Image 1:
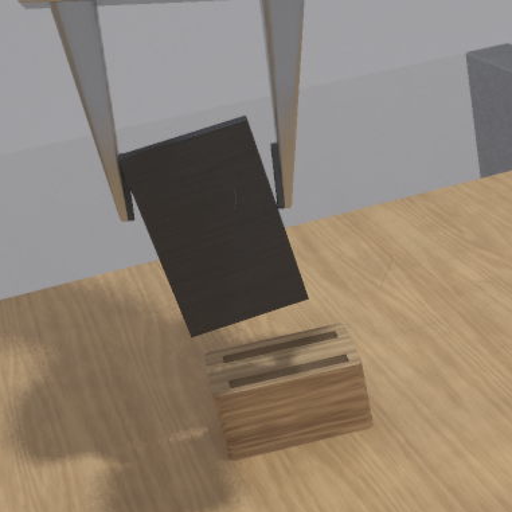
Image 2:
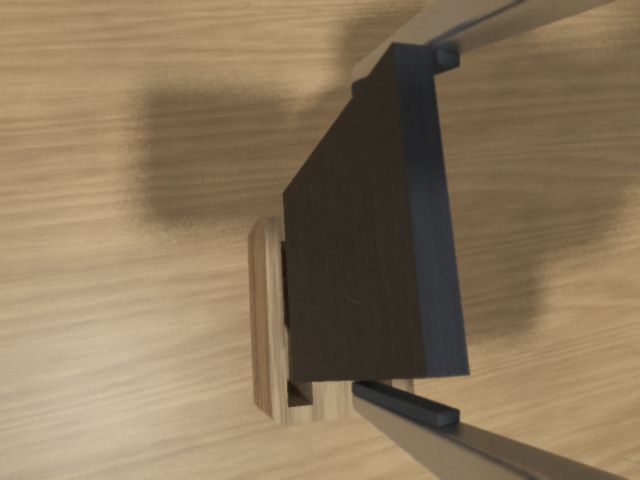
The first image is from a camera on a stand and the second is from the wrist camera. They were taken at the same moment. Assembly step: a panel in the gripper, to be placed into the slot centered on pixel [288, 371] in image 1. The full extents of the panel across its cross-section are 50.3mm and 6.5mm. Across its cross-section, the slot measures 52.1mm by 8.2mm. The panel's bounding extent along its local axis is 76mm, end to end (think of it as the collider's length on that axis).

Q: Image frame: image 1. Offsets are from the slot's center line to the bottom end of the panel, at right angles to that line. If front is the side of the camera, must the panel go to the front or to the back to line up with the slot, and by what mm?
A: To the back, 7.4 mm.
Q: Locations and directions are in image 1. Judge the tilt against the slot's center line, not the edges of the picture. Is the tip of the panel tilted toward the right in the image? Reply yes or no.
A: yes
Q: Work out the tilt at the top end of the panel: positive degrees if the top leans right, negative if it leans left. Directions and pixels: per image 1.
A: -7°
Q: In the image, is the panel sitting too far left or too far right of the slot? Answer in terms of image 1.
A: Left
